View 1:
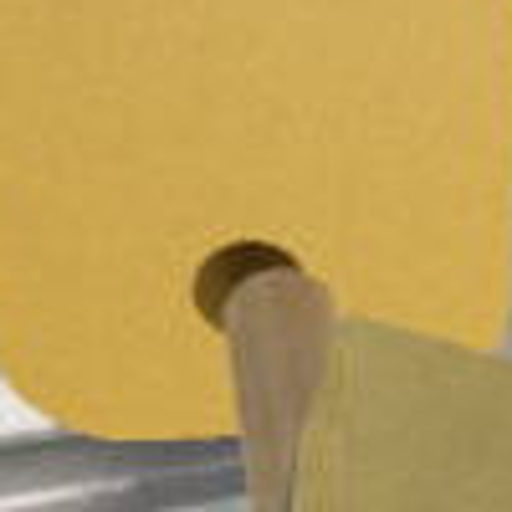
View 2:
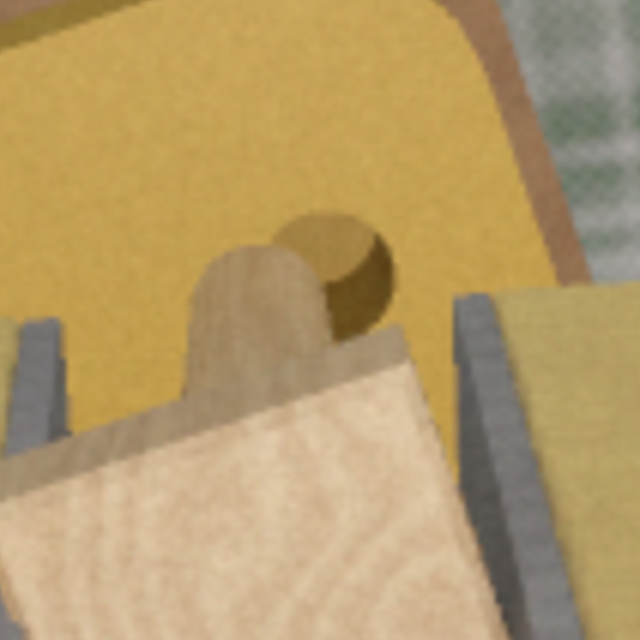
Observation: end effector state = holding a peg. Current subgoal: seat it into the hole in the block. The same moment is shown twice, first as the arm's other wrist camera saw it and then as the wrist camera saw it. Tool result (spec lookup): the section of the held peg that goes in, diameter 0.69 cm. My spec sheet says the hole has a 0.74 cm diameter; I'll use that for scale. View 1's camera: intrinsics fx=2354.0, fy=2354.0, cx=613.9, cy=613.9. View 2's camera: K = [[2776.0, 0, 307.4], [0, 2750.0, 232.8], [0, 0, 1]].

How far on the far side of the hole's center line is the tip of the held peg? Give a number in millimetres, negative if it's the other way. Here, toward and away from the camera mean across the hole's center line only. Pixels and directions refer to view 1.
-3.5
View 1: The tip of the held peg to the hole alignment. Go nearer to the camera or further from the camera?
Further
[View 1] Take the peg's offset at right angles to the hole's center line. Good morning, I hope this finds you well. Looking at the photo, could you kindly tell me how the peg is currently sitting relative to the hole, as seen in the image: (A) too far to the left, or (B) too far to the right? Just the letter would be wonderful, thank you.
B
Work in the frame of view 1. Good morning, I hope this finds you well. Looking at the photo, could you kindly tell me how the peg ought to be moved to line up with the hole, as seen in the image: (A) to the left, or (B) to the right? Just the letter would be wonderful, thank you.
A
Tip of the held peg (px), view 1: [280, 317]
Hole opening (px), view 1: [249, 289]
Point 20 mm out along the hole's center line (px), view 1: [279, 476]
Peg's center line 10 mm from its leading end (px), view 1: [297, 411]
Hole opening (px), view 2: [327, 278]
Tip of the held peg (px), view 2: [258, 310]
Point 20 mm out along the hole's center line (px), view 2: [343, 355]
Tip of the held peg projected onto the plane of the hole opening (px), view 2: [256, 279]
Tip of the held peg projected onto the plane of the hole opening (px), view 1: [267, 240]
